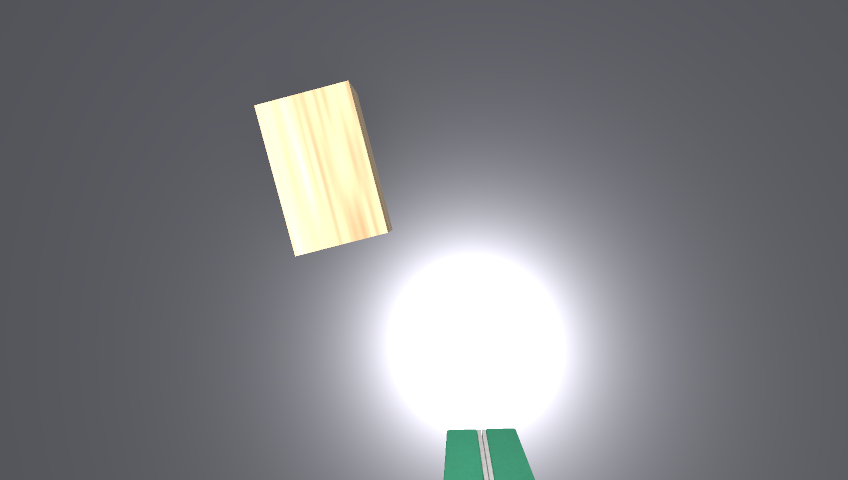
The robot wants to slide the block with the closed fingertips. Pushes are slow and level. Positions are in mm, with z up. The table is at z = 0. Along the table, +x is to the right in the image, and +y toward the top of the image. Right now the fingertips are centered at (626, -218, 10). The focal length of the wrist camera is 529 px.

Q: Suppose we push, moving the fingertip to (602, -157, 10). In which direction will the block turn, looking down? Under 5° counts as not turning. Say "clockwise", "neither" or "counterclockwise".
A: counterclockwise
